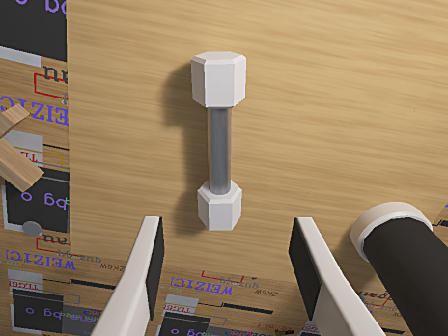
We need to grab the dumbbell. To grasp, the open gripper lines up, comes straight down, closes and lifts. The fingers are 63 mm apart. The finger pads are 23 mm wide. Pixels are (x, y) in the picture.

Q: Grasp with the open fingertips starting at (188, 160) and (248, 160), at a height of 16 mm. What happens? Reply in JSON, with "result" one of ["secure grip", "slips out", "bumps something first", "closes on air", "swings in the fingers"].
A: {"result": "secure grip"}
